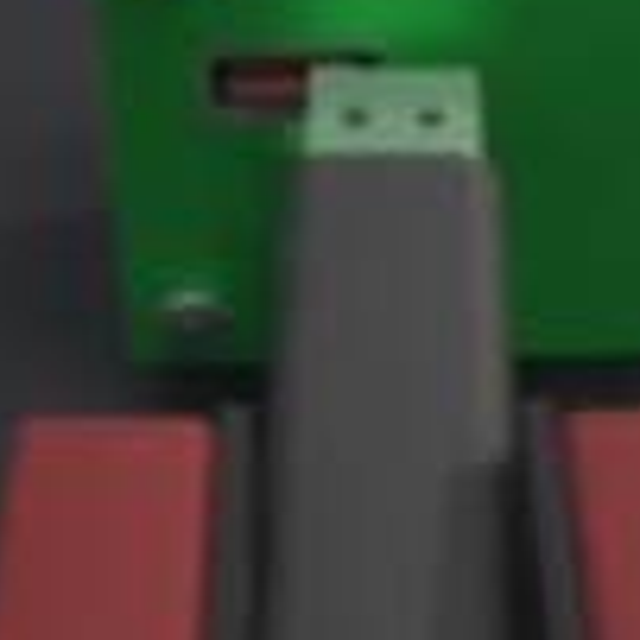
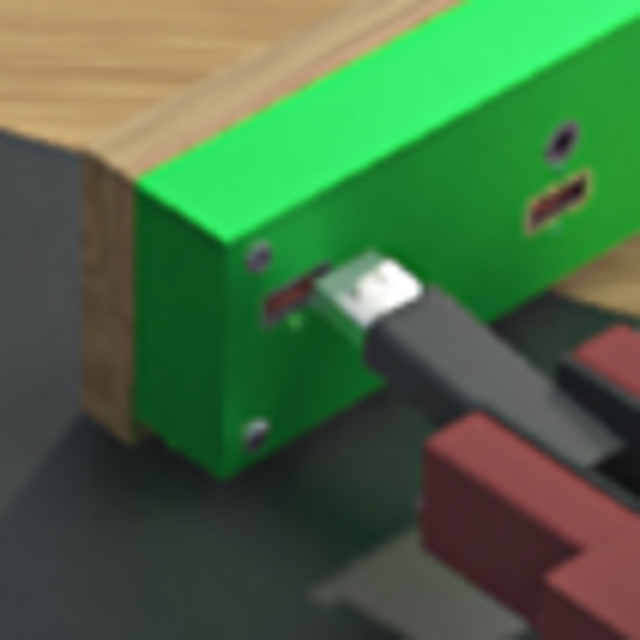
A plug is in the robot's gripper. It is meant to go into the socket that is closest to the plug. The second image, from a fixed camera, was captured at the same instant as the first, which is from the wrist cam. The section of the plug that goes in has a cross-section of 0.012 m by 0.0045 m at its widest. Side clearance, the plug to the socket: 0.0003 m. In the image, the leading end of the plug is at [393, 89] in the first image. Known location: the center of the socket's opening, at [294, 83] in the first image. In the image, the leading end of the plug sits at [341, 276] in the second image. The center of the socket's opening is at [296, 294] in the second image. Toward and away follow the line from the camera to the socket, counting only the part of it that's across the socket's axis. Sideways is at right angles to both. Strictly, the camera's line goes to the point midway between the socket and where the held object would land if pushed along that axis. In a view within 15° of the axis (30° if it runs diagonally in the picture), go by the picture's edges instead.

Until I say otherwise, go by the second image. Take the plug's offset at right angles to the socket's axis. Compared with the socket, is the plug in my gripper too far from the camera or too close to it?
It's too far from the camera.
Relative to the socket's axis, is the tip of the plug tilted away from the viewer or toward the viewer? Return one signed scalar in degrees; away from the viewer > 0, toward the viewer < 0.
-3.5
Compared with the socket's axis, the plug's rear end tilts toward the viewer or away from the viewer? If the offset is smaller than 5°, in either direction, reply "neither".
neither
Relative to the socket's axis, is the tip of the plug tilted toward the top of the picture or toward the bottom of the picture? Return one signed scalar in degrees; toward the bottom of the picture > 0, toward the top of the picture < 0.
-6.3
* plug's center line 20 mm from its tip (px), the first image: [391, 290]
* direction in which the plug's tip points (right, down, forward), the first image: [0.03, -0.61, 0.79]
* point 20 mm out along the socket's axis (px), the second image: [393, 358]
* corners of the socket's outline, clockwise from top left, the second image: [266, 298], [327, 263], [326, 290], [265, 325]
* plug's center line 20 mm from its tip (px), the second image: [433, 354]
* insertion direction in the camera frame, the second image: [-0.62, -0.43, 0.66]
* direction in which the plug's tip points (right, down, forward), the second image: [-0.58, -0.54, 0.60]
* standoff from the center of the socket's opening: 2.0 mm
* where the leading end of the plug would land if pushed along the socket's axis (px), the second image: [332, 270]
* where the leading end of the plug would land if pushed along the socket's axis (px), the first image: [392, 75]
